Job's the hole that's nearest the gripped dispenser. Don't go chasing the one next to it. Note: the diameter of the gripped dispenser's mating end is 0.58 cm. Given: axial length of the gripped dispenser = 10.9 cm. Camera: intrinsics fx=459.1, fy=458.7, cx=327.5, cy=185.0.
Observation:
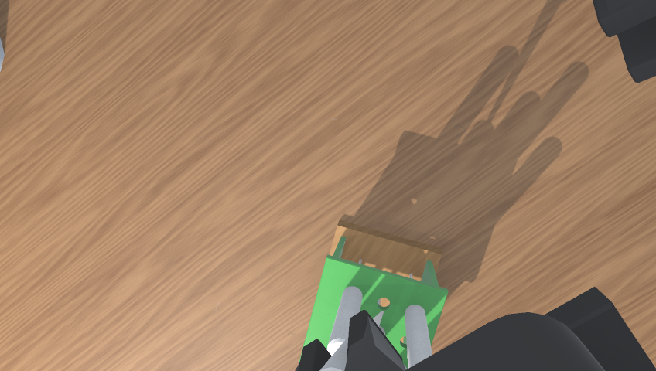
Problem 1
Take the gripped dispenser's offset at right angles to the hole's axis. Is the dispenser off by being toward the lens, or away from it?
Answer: Toward the lens, 1.2 mm.
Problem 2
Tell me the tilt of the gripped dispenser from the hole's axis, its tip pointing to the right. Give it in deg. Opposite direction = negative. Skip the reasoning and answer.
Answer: 5
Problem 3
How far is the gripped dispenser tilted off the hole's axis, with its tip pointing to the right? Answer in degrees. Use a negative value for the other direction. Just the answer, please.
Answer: 5
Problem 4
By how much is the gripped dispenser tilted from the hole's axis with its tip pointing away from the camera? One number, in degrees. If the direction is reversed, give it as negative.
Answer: 14
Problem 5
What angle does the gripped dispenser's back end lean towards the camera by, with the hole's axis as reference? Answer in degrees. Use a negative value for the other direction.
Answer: 14
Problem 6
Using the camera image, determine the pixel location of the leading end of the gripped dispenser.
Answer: (382, 311)
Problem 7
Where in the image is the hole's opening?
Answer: (383, 304)
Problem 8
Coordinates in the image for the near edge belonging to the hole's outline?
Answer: (384, 297)
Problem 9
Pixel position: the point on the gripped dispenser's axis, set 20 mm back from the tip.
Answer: (377, 319)
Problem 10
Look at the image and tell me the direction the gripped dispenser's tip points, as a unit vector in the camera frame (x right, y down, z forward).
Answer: [0.22, 0.11, 0.97]
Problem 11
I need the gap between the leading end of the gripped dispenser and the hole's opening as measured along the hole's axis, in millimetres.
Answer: 11.6 mm
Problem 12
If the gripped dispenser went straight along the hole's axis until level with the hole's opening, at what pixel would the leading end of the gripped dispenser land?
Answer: (383, 301)
